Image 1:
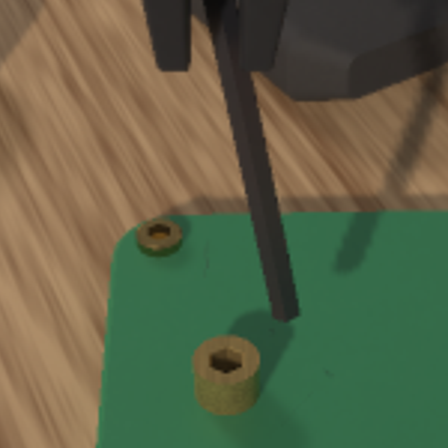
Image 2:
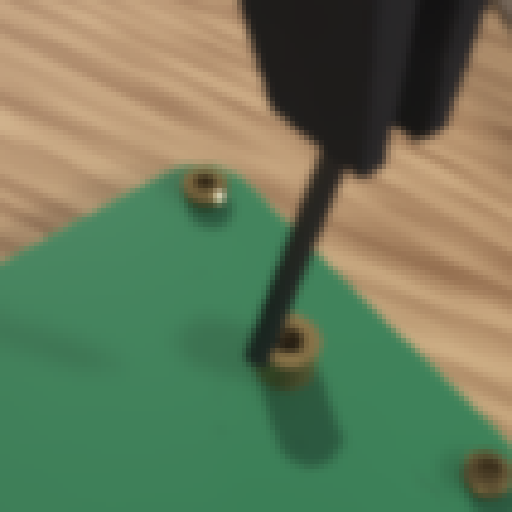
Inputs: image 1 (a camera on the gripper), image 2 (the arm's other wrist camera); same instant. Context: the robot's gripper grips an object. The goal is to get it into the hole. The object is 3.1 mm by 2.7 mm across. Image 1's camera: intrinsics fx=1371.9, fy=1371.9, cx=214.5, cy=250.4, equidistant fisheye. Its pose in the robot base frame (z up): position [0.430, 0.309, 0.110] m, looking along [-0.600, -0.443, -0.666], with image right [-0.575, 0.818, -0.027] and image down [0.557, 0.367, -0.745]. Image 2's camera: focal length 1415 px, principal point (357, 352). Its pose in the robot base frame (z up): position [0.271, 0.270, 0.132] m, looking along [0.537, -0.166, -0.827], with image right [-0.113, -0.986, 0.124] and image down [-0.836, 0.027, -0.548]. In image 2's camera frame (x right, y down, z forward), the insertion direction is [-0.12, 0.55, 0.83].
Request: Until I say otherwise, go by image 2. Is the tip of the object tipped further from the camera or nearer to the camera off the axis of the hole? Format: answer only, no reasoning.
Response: Nearer

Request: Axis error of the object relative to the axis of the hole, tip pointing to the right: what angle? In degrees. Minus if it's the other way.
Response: -8.6

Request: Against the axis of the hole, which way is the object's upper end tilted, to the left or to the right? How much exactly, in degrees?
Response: Right, 8.6°

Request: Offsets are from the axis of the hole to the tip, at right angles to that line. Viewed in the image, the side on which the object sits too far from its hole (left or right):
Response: Left

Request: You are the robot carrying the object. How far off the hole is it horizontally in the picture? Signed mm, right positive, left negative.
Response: -3 mm

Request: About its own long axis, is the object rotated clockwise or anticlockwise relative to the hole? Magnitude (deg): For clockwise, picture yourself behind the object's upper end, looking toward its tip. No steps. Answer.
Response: 0.0°

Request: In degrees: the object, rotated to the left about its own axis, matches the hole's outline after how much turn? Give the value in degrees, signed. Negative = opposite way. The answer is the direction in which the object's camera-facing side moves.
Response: 0.0

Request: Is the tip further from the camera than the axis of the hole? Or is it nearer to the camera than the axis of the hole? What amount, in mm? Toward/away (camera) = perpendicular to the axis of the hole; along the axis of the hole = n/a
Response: Nearer, 6 mm
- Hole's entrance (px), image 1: (226, 359)
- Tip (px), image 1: (286, 313)
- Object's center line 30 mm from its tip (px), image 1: (231, 57)
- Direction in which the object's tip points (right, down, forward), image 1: [0.19, 0.77, 0.61]
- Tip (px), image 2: (257, 357)
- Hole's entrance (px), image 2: (288, 339)
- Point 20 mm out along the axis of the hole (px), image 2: (306, 220)
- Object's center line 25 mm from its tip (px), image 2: (322, 188)
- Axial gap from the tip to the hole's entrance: 4 mm
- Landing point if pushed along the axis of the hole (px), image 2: (254, 381)
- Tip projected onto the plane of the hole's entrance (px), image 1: (286, 344)

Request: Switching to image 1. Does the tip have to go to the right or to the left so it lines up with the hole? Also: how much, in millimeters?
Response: Left, 6 mm
